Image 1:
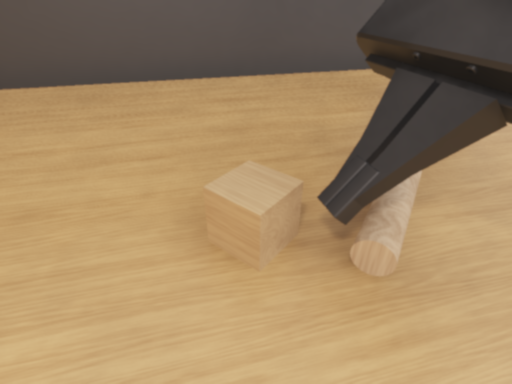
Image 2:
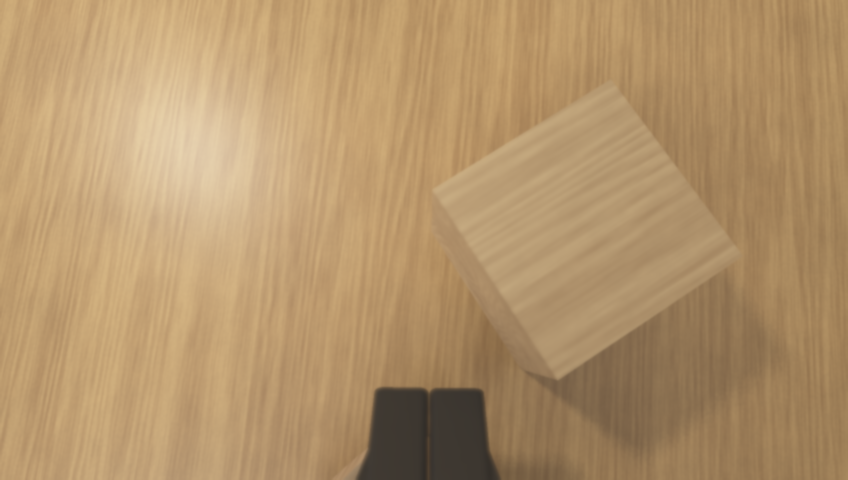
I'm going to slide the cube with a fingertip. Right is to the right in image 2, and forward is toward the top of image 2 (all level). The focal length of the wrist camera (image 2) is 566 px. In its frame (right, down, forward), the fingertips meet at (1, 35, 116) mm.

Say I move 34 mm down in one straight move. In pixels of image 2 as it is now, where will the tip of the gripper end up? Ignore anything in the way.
(429, 393)

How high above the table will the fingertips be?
4 mm

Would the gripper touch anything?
Yes.
